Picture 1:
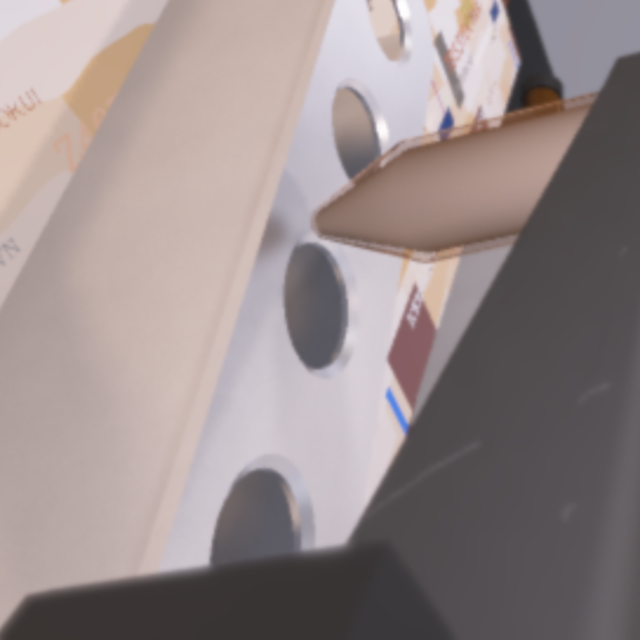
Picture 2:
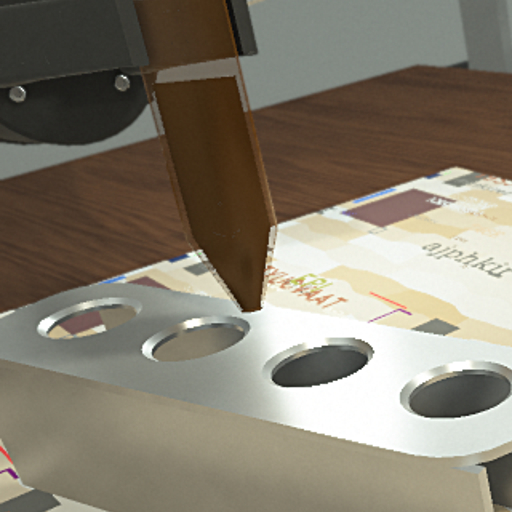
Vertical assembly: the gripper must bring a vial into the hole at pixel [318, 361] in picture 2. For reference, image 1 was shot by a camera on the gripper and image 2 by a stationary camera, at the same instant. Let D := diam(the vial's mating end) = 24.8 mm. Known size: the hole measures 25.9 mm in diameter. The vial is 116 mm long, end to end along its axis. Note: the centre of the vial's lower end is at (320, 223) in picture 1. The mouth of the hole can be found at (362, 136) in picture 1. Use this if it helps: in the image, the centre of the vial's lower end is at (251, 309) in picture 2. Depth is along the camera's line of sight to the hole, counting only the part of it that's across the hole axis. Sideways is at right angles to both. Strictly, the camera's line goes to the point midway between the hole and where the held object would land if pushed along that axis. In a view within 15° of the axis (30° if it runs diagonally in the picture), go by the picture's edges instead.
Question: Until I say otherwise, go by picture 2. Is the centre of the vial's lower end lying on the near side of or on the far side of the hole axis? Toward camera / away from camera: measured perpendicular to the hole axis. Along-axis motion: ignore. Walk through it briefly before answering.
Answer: Picture 2: tip at (251, 309), hole at (318, 361)
Picture 1: tip at (320, 223), hole at (362, 136)
Let g be the gap along the axis, d the offset away from picture 2's camera, and s the offset to the right in picture 2
s ≈ -13.3 mm
In picture 2 it looks 18.8 mm out along the axis: 0.91 g + 0.41 d + 0.01 s = 18.8
In picture 1 it looks -11.1 mm out along the axis: 0.91 g - 0.41 d - 0.02 s = -11.1
Solving: g = 4.2 mm, d = 36.9 mm
Answer: far side
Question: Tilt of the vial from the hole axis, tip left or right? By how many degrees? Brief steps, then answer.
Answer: Tip at (251, 309)
50 mm back along its center line: (207, 133)
If it were straight, that would be at (199, 138)
The difference has a component of 9.2 px right
At about 3.93 px/mm, that's 9.2 / 3.93 = 2.3 mm
Its tail end leans asin(2.3 / 50) = 3° that way, so its tip points left
Answer: left, 3°
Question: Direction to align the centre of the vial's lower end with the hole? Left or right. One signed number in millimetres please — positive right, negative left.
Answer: 13.3
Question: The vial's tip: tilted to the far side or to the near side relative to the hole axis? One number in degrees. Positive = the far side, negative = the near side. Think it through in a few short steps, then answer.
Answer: If it were straight, the vial would be seen about 69° from end-on
It's seen about 77° from end-on
Its tail end leans 77 - 69 = 8° to the far side, so its tip points to the near side
Answer: -8
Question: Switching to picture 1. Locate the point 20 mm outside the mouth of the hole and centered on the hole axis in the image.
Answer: (441, 120)
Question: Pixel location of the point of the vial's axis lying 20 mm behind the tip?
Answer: (408, 202)
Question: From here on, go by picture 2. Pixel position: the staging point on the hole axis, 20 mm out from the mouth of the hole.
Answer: (299, 292)
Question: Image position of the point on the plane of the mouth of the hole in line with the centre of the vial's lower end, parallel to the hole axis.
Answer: (255, 322)
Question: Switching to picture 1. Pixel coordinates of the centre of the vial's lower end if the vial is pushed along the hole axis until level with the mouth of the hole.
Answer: (301, 227)
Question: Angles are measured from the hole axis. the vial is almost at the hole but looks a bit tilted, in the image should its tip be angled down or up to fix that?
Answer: its tip should be angled up.
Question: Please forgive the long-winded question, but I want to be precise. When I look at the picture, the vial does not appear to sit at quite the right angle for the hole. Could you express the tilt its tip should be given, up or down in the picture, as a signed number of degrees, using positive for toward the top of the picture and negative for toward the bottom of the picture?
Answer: +2°
